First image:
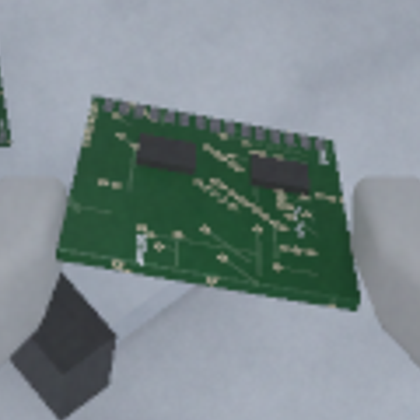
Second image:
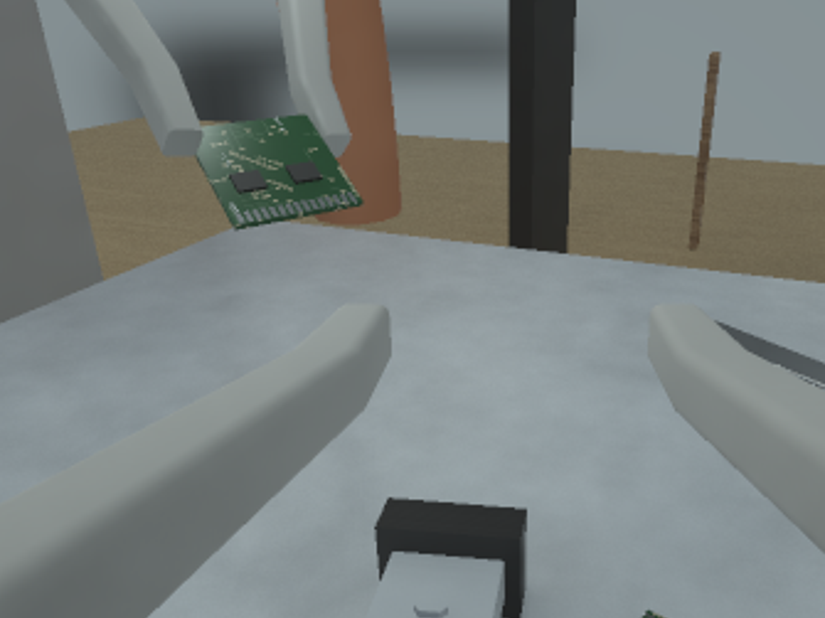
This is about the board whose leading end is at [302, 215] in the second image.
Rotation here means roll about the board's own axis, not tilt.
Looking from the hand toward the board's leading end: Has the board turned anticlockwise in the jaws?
No

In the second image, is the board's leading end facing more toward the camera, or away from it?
Toward
